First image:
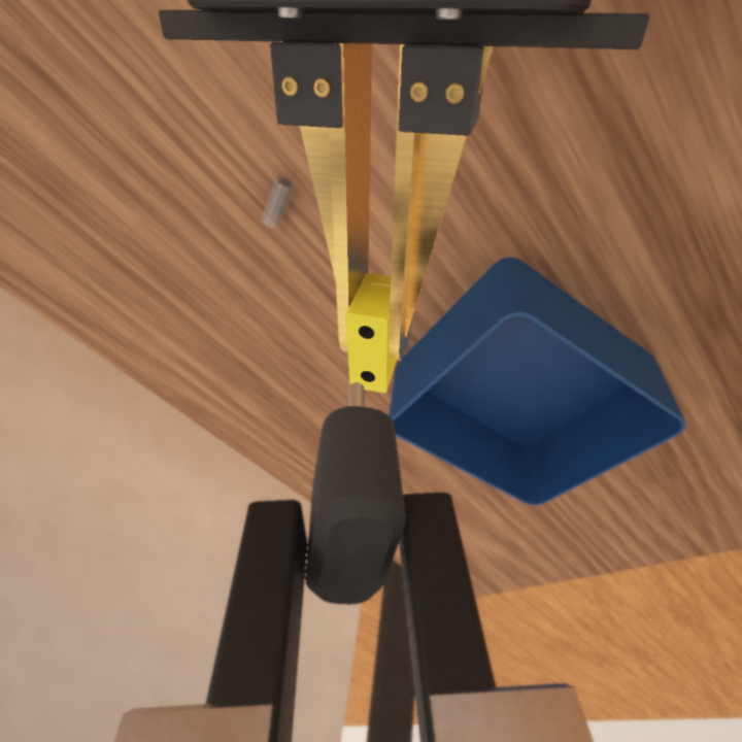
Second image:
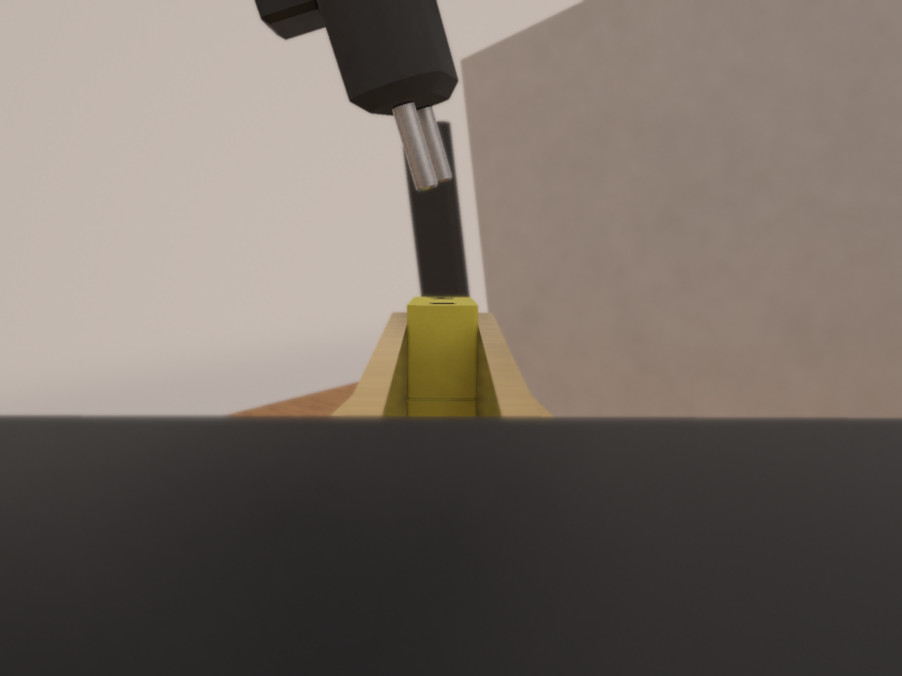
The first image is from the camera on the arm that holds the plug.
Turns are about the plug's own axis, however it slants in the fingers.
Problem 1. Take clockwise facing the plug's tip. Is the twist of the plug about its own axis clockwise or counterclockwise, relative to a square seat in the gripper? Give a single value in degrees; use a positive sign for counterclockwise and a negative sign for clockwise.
12
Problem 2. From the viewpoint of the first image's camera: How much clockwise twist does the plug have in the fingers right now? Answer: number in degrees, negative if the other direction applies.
12
